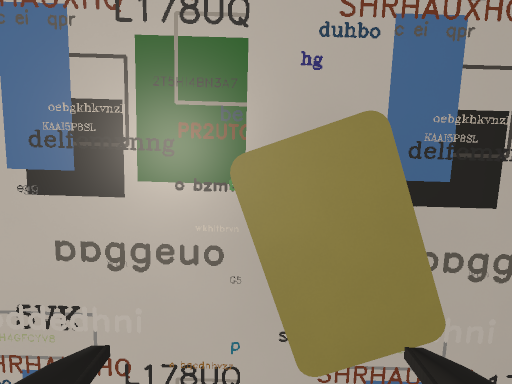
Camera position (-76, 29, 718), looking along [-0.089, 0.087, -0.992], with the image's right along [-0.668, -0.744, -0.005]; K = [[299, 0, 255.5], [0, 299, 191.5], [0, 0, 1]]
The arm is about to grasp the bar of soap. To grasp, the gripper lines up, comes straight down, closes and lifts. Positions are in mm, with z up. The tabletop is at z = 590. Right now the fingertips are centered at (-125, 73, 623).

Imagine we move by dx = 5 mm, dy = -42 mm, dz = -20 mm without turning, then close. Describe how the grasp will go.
It's held firmly, and lifts cleanly.

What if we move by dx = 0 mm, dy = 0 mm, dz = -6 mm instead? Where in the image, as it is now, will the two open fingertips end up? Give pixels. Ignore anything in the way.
(118, 339) and (396, 341)

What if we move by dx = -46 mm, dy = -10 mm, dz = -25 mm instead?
(229, 373) and (460, 374)
